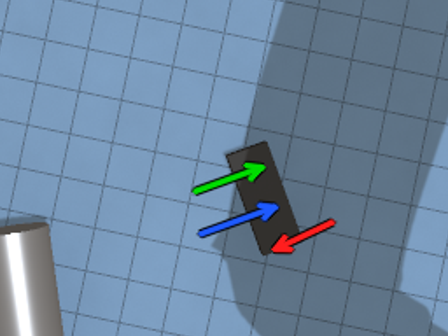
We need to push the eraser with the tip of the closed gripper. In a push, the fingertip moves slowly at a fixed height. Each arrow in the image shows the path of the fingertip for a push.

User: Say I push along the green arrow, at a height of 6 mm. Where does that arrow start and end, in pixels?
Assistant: From (195, 191) to (261, 167)

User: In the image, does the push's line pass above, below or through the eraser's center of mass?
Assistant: Above it

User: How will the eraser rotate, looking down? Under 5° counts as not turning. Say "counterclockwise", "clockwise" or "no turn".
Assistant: clockwise
